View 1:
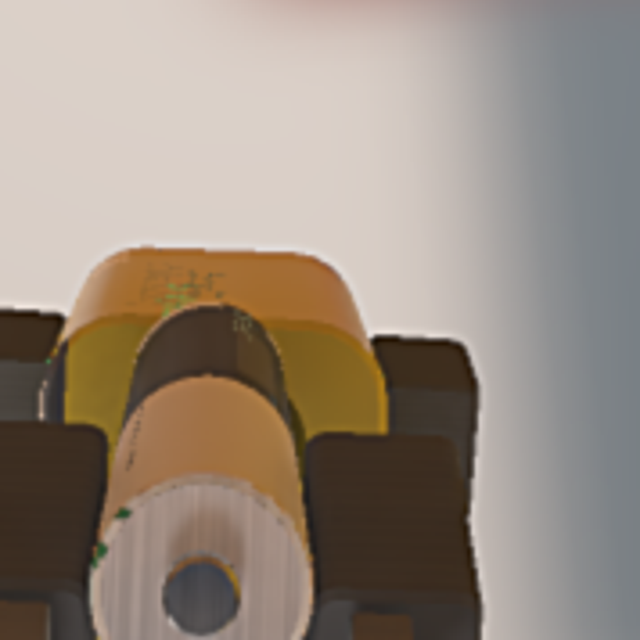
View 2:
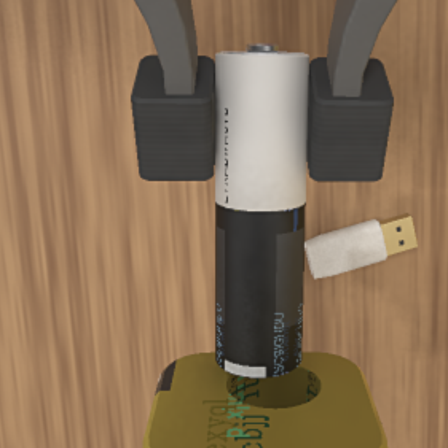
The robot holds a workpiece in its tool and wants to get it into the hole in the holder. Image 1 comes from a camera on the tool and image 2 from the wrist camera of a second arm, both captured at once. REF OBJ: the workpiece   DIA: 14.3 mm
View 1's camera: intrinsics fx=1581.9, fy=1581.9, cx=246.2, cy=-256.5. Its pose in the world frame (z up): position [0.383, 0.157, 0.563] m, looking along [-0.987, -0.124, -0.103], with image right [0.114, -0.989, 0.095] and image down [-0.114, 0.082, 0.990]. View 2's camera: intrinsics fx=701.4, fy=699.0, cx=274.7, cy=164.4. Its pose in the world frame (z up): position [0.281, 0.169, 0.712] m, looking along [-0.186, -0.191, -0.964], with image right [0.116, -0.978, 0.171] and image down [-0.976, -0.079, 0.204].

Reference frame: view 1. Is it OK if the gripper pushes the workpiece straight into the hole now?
Not yet. Shift the workpiece 0.21 cm right and 0.68 cm away from the camera. Then push it straight in.
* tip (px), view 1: (208, 378)
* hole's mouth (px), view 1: (229, 450)
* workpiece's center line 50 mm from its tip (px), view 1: (201, 590)
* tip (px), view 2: (258, 358)
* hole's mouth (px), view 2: (273, 383)
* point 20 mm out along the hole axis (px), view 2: (275, 261)
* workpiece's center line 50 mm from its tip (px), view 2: (262, 52)
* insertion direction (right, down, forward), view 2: [-0.01, 0.98, 0.18]
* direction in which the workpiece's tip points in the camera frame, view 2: [-0.02, 0.98, 0.18]
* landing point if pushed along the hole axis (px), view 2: (258, 364)
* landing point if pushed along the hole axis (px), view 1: (208, 376)

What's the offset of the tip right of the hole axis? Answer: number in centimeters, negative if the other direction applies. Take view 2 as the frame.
-0.25

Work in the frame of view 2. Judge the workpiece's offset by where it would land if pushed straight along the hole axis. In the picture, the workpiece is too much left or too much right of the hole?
Too much left
